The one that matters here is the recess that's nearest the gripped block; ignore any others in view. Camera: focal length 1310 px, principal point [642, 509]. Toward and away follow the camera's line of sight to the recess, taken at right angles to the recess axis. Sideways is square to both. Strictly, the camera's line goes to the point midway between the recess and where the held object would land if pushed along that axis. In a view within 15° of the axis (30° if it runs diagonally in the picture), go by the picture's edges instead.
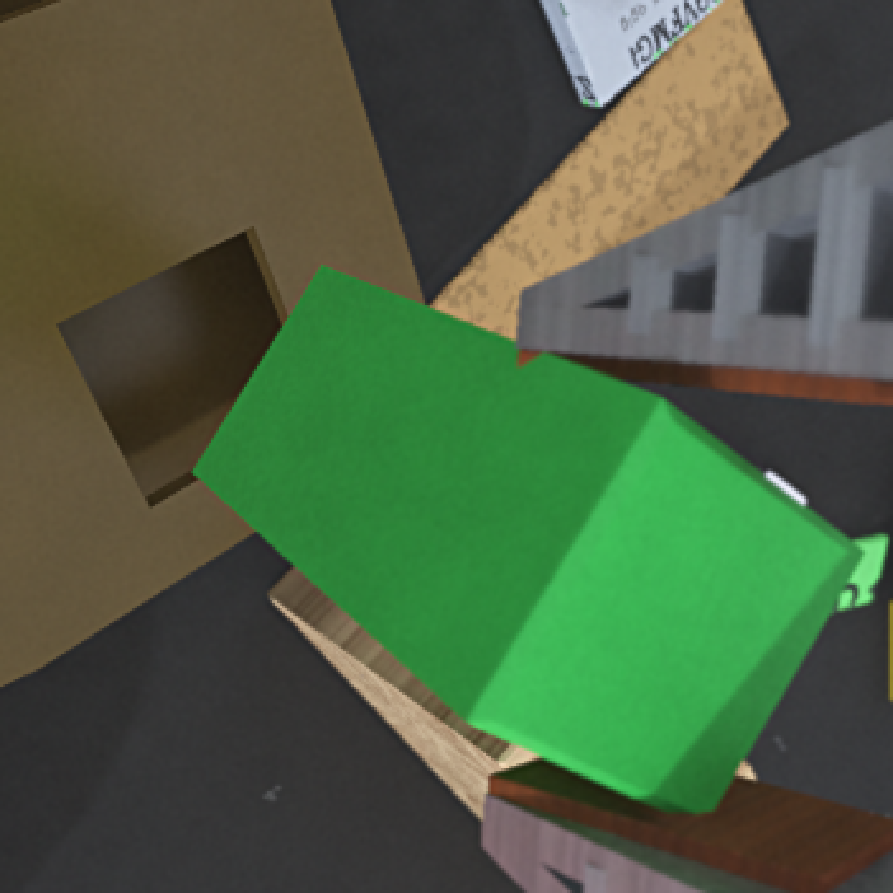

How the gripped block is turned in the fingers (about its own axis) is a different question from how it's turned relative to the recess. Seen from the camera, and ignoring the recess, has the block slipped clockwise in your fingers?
Yes

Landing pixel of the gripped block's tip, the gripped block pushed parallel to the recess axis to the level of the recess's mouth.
[221, 356]

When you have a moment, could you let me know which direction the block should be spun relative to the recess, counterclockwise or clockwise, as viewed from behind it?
Clockwise

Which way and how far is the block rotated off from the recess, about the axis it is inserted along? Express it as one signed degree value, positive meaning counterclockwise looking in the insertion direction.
+33°

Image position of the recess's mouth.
[201, 368]

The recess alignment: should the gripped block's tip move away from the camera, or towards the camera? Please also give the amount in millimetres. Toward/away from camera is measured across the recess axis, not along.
towards, 1 mm

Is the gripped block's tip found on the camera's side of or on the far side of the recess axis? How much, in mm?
far side, 1 mm

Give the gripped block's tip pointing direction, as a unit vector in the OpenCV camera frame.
[-0.56, -0.29, 0.78]

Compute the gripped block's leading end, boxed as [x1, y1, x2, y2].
[202, 276, 481, 556]

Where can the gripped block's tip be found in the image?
[349, 423]

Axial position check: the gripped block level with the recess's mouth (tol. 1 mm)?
no

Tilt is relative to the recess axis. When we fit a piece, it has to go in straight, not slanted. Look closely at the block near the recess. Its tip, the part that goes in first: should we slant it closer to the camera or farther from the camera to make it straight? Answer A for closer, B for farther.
A

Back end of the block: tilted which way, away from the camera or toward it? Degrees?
Toward the camera, 11°

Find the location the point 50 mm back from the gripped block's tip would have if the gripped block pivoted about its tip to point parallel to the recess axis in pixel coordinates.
[708, 610]
